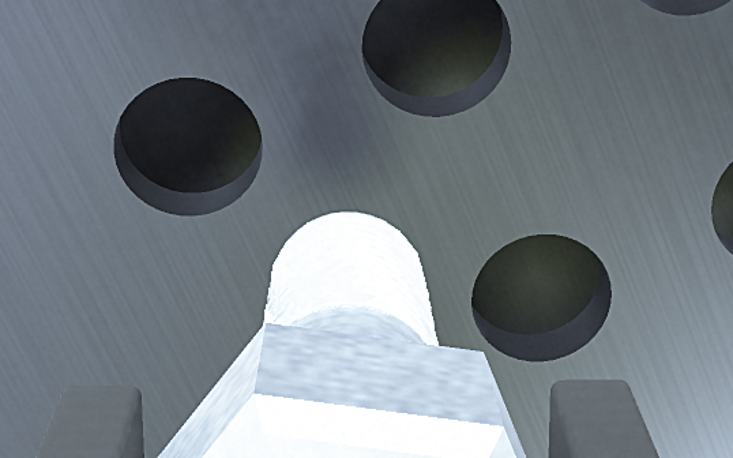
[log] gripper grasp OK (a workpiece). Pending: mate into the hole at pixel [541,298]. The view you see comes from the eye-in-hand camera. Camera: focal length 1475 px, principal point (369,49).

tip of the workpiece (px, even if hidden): (347,284)
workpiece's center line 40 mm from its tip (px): (347,441)
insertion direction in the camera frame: [-0.06, -0.30, 0.95]
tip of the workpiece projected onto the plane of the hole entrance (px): (339,204)
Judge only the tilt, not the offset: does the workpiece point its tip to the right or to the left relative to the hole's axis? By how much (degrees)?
0 degrees
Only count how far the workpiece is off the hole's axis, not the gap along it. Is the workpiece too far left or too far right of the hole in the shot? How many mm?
Left, 20.2 mm
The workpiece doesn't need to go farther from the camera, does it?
Yes, it does.
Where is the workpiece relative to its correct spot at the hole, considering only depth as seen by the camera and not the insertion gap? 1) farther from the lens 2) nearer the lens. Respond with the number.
2
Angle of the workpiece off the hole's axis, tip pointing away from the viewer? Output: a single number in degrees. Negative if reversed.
10
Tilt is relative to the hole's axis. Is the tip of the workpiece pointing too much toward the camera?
No
